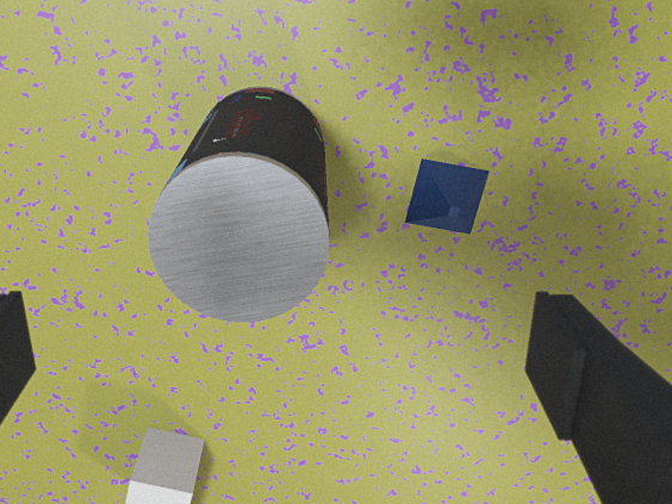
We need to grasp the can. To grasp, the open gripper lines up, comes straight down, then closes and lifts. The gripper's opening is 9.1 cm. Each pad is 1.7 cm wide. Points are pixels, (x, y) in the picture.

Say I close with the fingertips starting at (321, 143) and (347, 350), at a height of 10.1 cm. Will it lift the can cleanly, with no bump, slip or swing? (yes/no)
no
